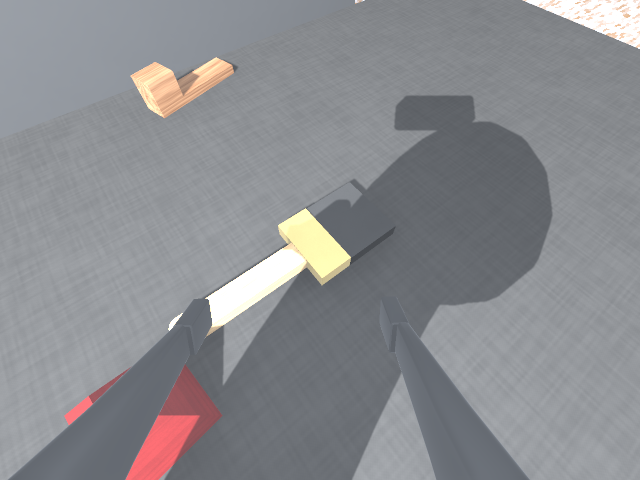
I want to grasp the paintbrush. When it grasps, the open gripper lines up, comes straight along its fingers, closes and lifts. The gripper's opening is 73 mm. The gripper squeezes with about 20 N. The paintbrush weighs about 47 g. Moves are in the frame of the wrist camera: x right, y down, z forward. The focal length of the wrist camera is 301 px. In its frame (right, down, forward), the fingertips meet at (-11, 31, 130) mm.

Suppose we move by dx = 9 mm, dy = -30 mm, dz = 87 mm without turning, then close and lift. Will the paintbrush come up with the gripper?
No.
